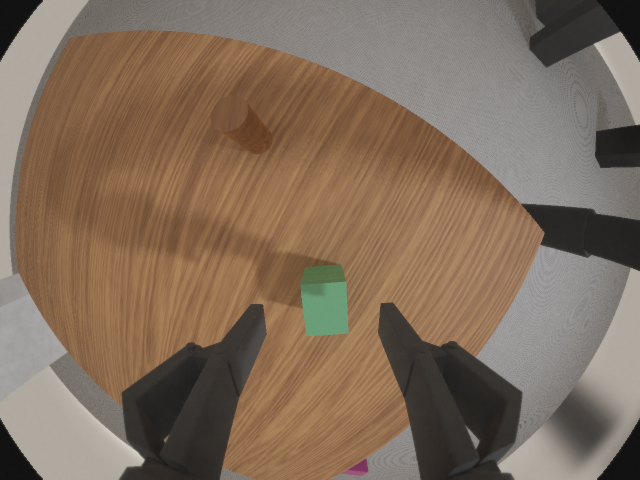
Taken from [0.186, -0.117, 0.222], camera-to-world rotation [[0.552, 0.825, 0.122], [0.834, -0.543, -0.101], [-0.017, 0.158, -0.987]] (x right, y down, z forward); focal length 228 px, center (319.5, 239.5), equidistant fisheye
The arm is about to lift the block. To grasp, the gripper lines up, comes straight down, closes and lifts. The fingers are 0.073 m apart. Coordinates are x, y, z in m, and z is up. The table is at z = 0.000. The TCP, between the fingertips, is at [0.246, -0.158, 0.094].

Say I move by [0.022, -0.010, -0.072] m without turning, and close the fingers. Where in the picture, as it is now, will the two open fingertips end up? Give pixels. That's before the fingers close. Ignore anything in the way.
[289, 305] and [364, 304]

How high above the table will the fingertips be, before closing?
0.022 m

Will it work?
Yes.
